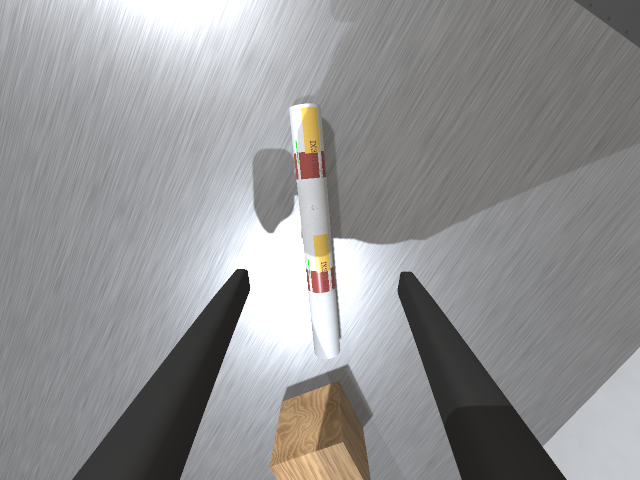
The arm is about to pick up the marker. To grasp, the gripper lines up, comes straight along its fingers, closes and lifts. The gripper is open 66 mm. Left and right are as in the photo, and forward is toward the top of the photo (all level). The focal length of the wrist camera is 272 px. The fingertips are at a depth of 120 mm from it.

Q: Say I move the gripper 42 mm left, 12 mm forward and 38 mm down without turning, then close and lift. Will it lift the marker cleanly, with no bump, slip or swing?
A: No

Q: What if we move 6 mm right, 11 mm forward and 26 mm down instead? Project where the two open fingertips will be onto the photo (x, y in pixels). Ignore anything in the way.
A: [273, 240] and [399, 242]

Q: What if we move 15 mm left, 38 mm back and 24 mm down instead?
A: [238, 326] and [355, 328]

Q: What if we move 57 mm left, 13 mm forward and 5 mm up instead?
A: [109, 252] and [266, 255]

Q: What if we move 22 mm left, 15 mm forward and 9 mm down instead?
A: [205, 241] and [347, 243]
